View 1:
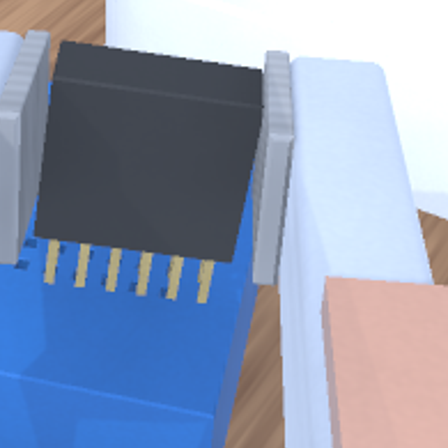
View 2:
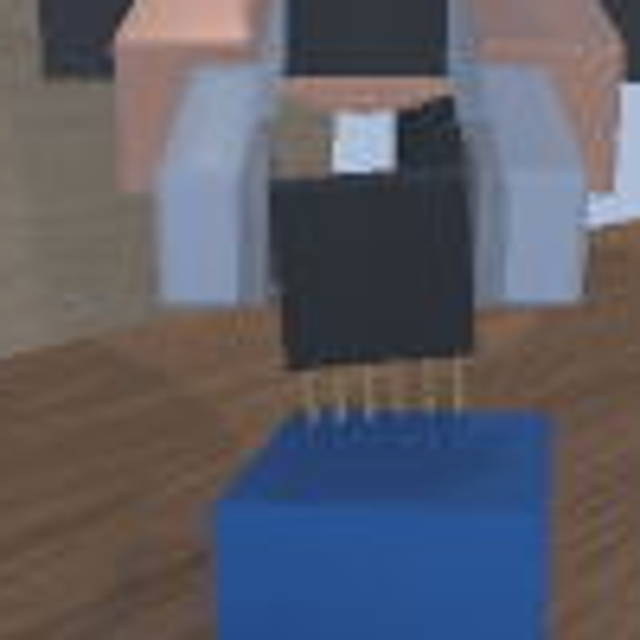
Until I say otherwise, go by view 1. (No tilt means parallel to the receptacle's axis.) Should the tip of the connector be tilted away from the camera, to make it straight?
Yes
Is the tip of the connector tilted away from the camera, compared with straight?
No
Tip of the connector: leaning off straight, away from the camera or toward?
Toward
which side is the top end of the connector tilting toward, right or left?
right
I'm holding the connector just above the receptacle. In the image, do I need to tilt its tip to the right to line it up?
Yes
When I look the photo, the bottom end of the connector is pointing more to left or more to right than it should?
left
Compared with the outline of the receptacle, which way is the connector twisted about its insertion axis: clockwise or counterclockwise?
It's twisted counterclockwise.
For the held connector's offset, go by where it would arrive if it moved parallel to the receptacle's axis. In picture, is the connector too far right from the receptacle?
Yes
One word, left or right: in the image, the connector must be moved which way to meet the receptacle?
left
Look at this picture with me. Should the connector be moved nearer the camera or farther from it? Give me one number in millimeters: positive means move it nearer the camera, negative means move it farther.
-4.2 mm
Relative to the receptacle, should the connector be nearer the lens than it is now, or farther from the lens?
Farther
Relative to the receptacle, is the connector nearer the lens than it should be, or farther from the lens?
Nearer
